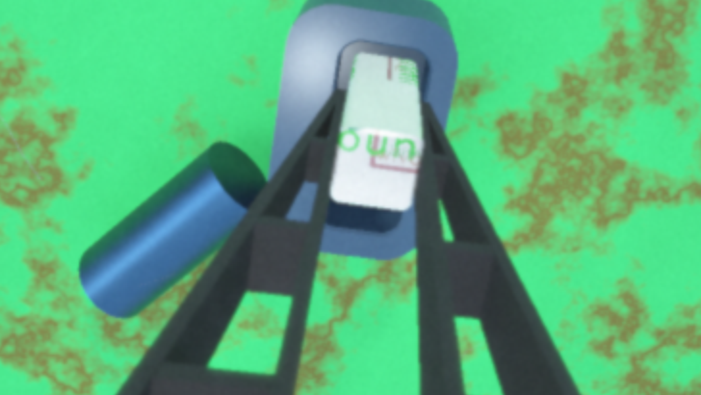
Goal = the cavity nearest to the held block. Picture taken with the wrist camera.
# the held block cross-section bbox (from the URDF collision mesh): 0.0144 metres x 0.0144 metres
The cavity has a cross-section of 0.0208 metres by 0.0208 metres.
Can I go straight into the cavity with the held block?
Yes. It's lined up and straight, so guide it straight in.
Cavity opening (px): (380, 88)
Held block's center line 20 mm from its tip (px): (379, 120)
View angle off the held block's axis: 20.8°
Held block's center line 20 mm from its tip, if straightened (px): (379, 120)
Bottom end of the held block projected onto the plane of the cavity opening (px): (381, 85)
